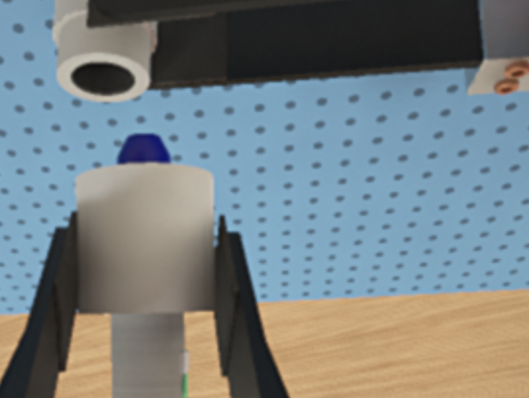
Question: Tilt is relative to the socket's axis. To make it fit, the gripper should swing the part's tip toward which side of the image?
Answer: Right
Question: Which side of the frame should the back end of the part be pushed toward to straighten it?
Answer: Left
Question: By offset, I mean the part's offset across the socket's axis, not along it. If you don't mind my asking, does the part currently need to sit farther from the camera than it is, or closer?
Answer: farther
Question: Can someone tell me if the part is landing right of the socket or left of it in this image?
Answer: It's landing right of it.
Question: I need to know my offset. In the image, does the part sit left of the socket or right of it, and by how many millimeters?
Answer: Right of it, 10.4 mm
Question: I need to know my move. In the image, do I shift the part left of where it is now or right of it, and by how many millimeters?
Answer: Left of it, 10.4 mm
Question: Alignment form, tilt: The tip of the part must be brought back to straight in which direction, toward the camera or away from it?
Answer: The tip must be brought back 9° away from the camera.
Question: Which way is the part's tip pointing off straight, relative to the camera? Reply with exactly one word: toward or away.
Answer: toward
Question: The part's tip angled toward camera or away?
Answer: toward
